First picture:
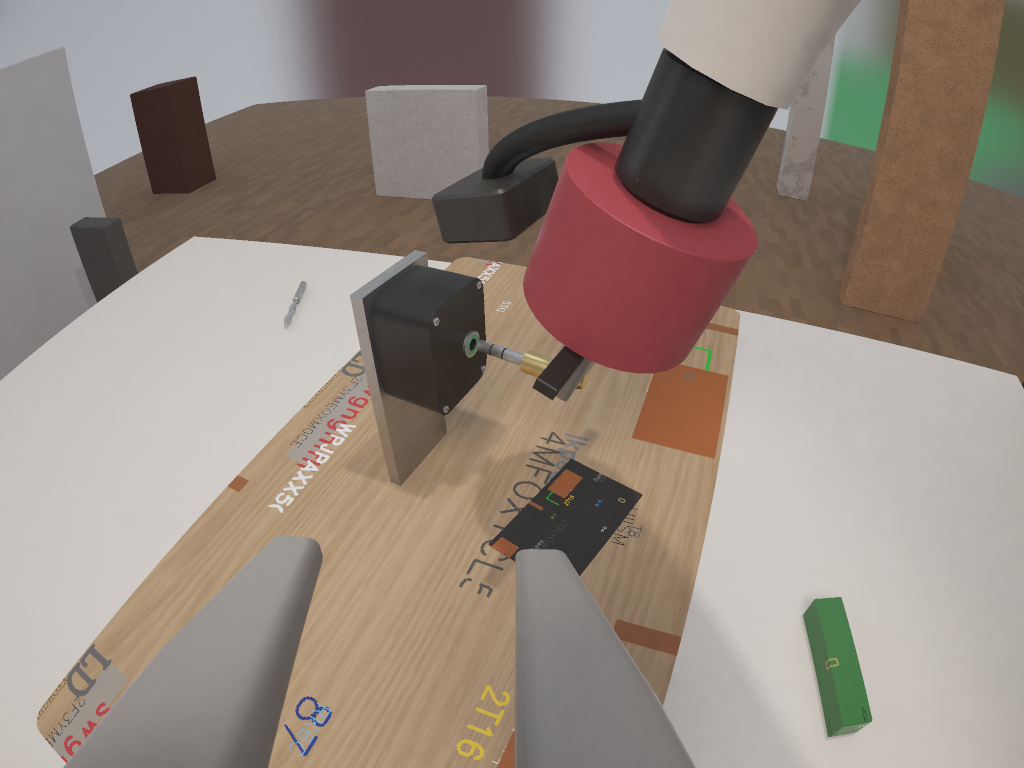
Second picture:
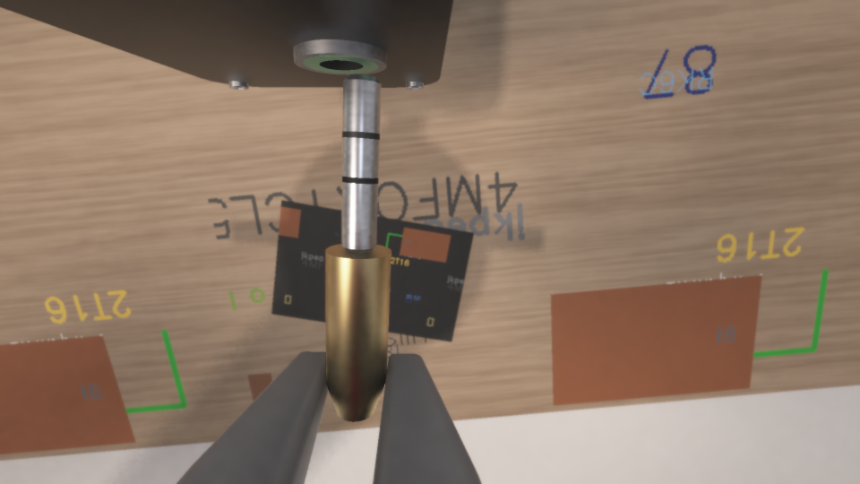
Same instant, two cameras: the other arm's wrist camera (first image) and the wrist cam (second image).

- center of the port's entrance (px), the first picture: (472, 344)
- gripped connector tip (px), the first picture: (478, 344)
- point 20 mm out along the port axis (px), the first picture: (505, 354)
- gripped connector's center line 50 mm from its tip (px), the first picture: (560, 373)
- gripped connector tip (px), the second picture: (362, 77)
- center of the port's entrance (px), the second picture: (341, 65)
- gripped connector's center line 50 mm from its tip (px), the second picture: (357, 348)
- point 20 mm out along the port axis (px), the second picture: (347, 189)
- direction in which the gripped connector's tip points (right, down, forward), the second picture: [0.06, -0.97, -0.22]
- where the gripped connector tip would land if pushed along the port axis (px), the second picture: (362, 67)
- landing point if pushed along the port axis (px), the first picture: (475, 344)
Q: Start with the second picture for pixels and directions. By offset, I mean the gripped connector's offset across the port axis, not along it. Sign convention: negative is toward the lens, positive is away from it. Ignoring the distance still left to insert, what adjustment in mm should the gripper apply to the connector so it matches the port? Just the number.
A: -1.0
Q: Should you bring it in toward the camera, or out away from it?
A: In toward the camera
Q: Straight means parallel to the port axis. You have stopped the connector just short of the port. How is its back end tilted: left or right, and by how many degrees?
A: Left, 3°
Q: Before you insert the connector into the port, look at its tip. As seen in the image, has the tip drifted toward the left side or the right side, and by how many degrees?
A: The right side, 3 degrees
